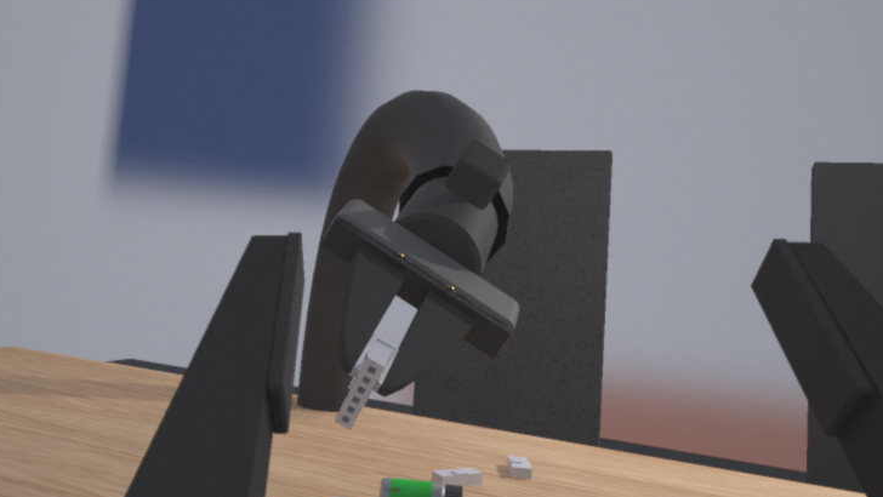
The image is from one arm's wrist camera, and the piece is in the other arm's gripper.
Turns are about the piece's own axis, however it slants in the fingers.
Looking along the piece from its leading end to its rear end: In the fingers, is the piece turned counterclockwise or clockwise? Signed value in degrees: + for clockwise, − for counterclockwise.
-5
